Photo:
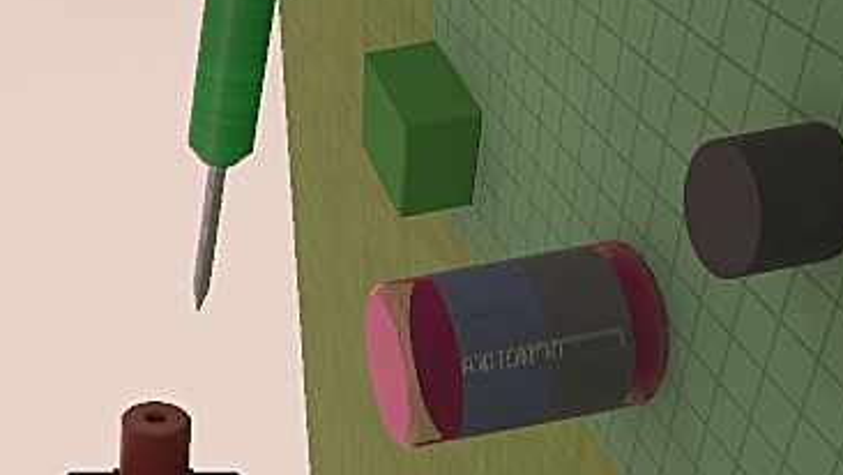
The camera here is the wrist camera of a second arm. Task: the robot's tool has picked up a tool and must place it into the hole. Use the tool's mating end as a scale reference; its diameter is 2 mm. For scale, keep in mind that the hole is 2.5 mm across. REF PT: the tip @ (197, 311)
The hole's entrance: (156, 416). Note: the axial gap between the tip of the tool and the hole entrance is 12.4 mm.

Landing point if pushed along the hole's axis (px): (193, 402)
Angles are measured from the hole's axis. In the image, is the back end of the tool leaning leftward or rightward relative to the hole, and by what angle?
Rightward, 5°
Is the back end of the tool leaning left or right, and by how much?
Right, 5°
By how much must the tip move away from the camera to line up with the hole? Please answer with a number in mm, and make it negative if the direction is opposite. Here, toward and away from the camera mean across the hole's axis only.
-4.1
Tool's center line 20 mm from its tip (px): (220, 144)
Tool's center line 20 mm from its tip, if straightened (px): (206, 144)
